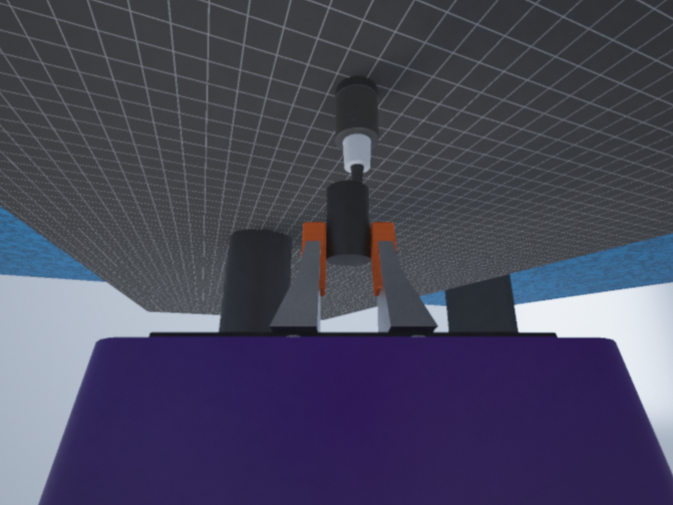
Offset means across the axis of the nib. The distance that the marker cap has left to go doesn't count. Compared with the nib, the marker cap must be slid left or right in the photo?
Right
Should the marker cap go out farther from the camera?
Yes
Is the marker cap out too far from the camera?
No
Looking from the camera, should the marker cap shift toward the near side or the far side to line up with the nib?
Far side
